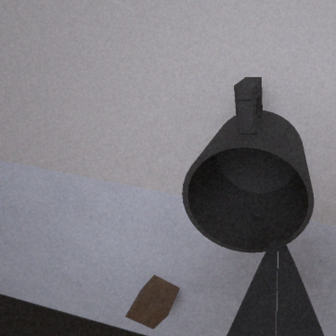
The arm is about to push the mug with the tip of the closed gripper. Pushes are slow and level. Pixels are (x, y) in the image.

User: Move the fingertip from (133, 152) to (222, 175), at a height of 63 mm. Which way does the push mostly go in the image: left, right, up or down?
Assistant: right

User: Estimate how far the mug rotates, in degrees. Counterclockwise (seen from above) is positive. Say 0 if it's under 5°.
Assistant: 0
